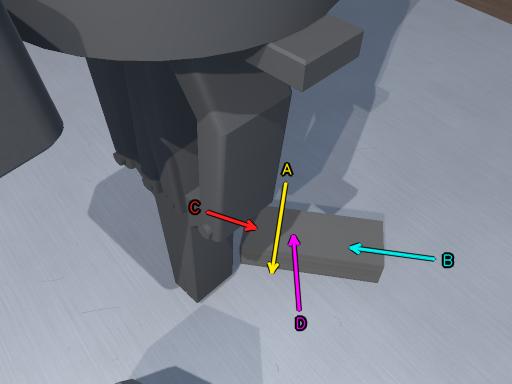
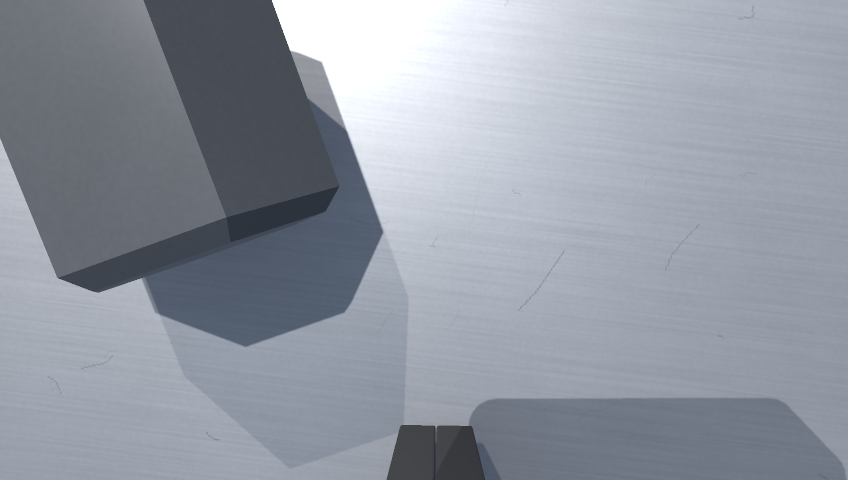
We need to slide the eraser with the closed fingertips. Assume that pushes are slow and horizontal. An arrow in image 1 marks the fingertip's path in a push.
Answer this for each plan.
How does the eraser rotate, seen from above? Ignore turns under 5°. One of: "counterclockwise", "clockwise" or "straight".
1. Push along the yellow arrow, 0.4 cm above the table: counterclockwise
